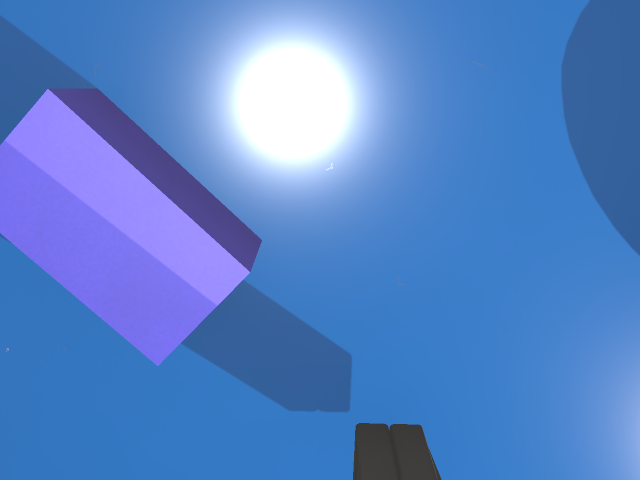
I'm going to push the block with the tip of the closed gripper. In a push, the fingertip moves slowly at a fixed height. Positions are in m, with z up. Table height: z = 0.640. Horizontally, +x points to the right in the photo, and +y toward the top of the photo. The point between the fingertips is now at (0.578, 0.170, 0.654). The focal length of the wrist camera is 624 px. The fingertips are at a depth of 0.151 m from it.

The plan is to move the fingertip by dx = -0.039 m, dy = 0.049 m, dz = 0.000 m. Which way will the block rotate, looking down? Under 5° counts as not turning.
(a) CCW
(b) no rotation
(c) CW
a
